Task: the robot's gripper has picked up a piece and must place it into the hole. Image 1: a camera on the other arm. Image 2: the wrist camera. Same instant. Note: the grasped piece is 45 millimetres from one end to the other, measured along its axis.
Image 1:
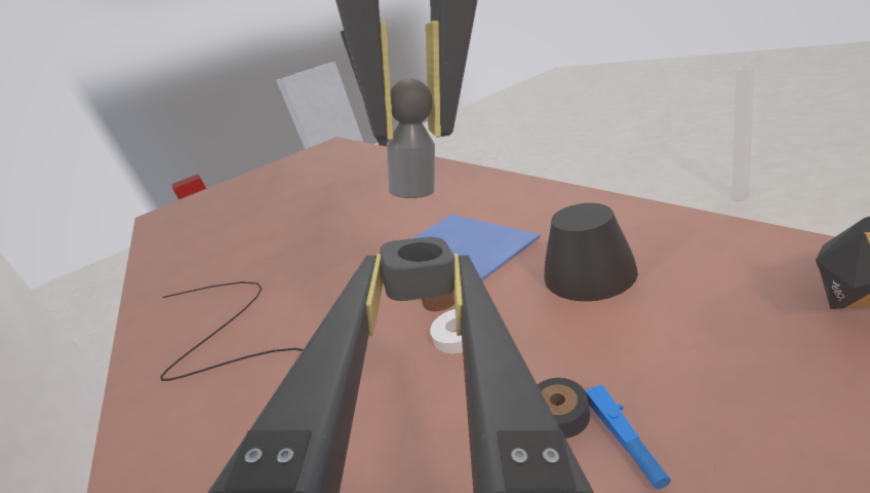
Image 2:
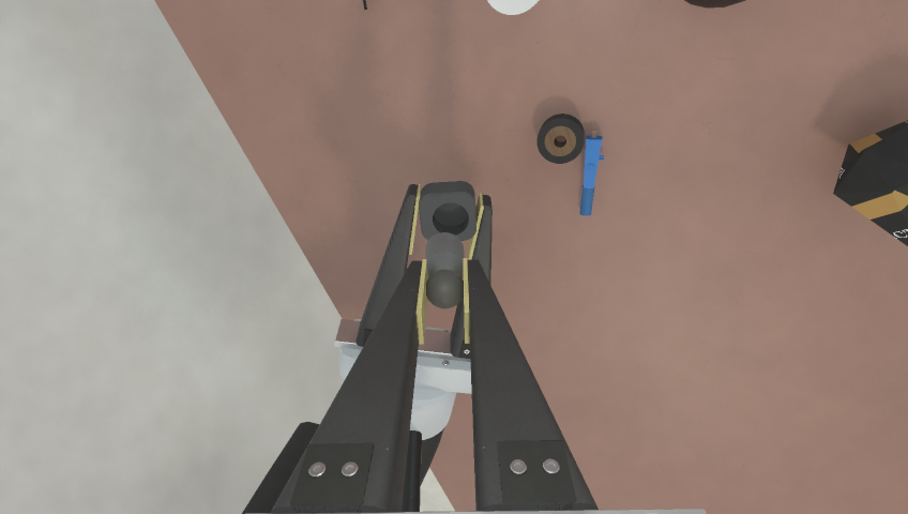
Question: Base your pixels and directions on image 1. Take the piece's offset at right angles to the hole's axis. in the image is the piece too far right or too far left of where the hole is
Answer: too far left

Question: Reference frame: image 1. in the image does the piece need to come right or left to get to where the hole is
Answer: right

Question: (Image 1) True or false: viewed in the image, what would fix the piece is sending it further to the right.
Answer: True

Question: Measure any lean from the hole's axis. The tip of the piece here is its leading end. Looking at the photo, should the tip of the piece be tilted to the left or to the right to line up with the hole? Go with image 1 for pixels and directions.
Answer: To the right.

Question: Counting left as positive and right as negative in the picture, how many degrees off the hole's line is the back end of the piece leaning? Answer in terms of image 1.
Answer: -2°

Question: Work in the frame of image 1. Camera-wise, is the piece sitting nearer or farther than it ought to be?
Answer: nearer
